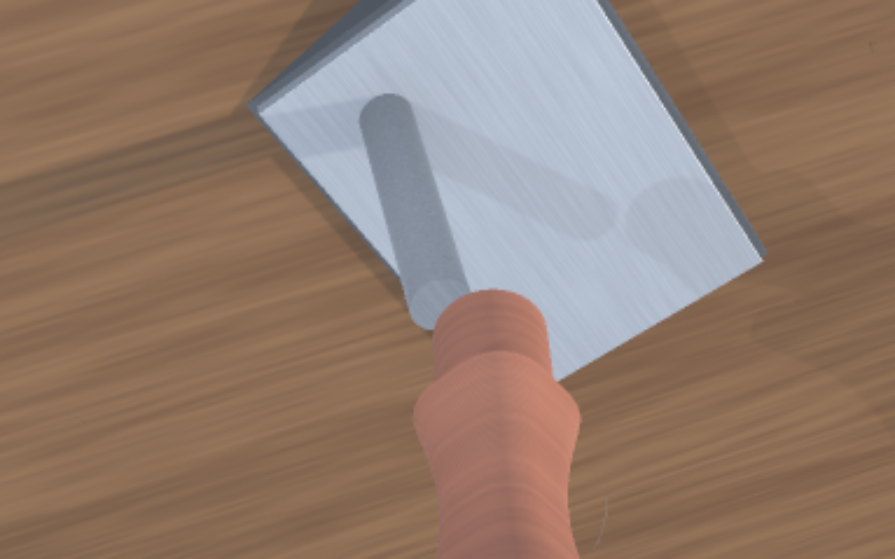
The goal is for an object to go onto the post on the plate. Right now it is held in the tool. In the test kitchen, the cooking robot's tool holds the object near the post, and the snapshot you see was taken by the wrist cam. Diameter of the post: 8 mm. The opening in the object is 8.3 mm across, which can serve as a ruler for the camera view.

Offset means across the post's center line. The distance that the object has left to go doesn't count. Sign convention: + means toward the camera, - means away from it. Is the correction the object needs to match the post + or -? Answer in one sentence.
The correction is -.
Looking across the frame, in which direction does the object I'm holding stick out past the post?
To the right.
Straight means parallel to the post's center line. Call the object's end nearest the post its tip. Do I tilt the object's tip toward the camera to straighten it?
Yes.
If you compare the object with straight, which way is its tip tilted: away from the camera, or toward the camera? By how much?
Away from the camera, 7 degrees
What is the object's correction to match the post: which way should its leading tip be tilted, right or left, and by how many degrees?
Left, 7 degrees
